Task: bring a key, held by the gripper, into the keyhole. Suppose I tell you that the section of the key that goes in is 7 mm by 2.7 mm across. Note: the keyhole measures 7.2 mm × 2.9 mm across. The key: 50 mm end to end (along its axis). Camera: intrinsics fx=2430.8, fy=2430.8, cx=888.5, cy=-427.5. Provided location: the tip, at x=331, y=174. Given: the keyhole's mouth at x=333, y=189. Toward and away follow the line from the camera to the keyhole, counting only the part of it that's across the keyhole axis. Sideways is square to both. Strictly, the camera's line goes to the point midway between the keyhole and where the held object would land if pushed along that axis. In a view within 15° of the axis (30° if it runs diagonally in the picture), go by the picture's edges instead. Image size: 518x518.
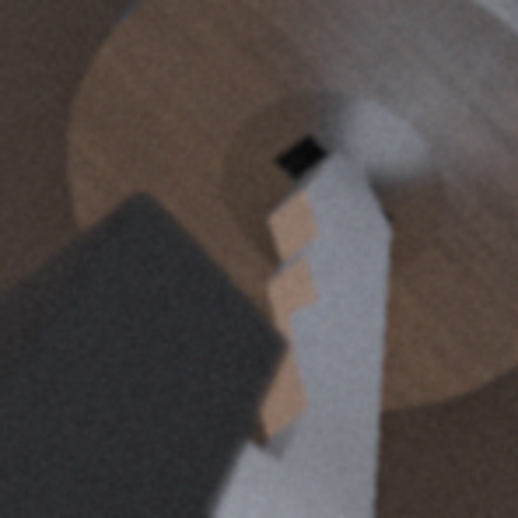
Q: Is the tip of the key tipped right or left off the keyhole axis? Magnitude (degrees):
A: 11° left
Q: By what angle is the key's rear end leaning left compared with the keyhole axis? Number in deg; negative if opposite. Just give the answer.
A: -11
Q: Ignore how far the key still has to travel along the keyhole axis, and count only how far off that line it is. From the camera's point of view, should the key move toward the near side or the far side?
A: Toward the far side.
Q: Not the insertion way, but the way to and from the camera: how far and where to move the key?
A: 1 mm farther from the camera
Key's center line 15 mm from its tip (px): x=314, y=349
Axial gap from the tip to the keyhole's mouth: 0 mm
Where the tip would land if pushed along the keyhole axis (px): x=334, y=170
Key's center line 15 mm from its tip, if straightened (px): x=254, y=343
